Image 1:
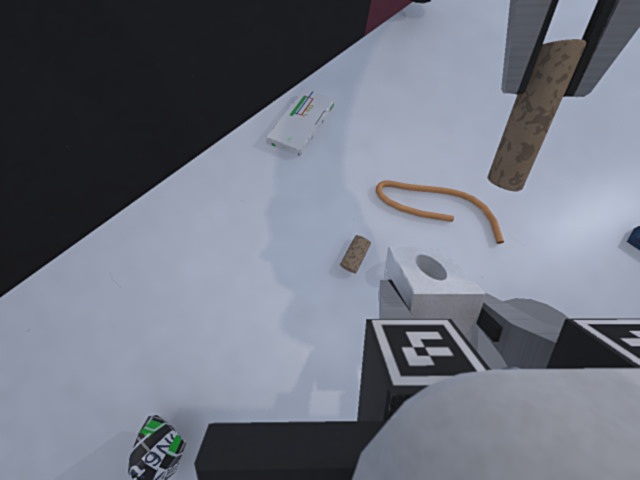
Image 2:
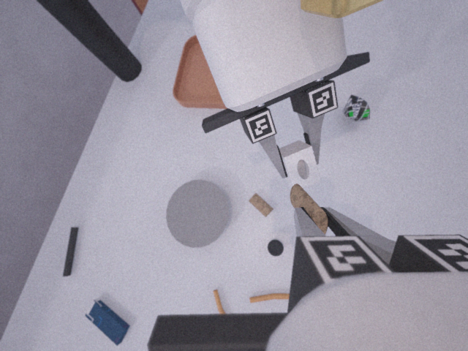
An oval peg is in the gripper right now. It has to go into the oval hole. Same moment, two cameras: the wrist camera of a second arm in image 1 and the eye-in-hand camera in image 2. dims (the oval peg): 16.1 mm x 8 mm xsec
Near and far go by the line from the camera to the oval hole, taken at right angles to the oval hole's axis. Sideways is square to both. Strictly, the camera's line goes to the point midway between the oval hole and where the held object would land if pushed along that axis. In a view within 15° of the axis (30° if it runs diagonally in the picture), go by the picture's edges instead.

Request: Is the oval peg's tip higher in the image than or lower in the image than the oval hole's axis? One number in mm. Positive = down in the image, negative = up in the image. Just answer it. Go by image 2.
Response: 6.9

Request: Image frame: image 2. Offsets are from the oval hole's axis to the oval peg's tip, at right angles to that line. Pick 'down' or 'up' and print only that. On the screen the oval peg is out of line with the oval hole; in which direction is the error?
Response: down
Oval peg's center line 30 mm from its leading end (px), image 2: (316, 221)
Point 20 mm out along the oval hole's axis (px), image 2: (315, 179)
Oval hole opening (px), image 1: (430, 266)
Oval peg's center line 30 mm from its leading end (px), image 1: (552, 61)
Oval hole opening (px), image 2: (303, 169)

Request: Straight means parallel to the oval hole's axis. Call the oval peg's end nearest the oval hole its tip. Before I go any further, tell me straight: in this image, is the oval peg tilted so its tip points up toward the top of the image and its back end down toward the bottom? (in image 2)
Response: No
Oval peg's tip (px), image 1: (503, 183)

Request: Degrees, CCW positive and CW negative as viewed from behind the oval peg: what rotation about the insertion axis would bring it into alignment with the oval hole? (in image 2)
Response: 15.7°

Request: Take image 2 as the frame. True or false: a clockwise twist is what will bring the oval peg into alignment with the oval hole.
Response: False
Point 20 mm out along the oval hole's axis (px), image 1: (443, 209)
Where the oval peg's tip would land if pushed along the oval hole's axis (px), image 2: (282, 178)

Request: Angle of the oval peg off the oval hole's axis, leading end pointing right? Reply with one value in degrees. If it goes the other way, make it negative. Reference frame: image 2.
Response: 3.3

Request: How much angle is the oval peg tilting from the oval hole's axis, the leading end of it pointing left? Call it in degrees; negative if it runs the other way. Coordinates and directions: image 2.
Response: -3.3

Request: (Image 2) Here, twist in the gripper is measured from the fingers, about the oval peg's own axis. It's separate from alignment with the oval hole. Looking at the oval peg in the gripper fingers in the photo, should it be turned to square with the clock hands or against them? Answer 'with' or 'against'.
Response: with

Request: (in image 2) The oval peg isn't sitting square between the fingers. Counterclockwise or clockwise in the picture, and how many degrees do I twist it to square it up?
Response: Clockwise, 6.7°
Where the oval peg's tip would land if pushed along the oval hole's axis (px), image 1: (477, 265)
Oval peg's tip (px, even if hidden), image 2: (296, 195)

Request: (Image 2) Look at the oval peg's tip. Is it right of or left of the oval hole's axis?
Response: Left

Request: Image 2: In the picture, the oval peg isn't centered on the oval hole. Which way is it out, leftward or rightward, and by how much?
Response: Leftward, 14.9 mm
